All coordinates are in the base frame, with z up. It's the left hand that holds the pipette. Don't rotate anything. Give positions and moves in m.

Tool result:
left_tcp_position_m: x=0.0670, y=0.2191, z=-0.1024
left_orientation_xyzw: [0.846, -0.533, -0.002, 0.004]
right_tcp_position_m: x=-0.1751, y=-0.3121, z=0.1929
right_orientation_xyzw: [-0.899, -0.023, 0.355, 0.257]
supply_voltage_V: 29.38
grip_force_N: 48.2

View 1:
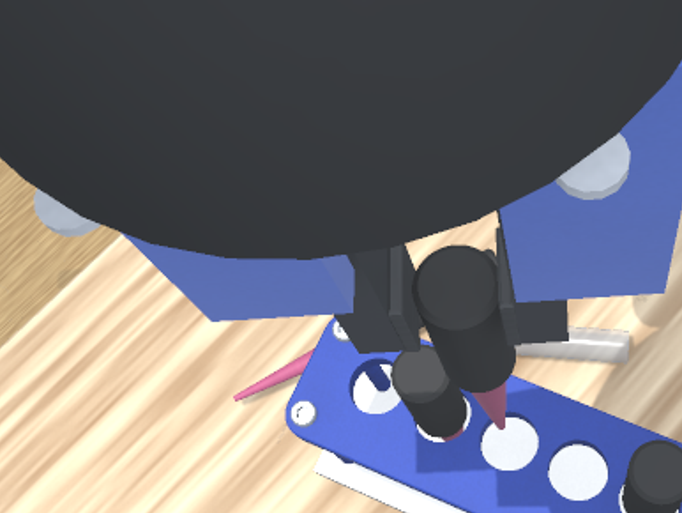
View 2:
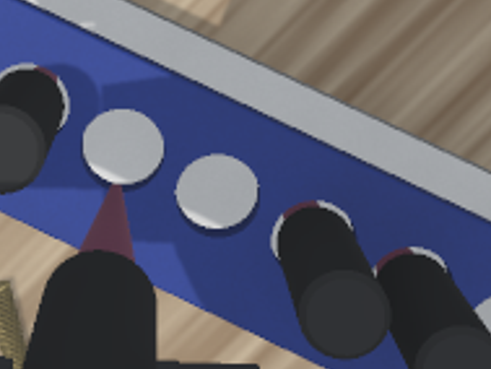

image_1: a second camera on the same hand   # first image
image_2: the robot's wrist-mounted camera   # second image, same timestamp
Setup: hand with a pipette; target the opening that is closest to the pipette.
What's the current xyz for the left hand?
x=0.0670, y=0.2191, z=-0.1024
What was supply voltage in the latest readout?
29.38 V
